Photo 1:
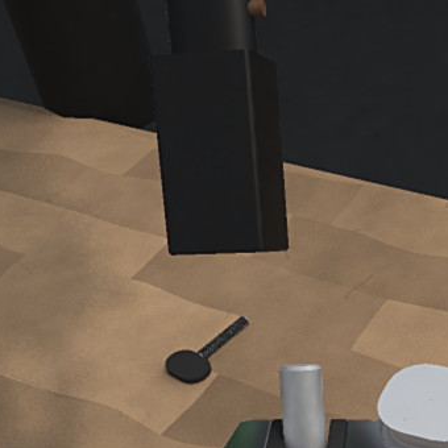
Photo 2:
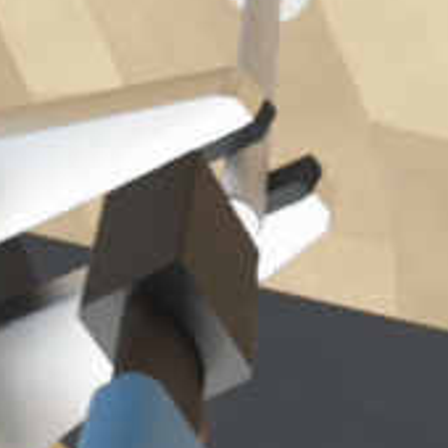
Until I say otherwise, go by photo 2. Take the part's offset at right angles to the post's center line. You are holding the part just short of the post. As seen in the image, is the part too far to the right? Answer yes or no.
No
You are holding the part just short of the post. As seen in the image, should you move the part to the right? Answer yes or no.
Yes
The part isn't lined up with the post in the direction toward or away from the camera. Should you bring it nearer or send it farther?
Farther
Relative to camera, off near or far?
Near
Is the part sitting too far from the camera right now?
No
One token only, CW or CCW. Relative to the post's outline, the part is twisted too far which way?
CW
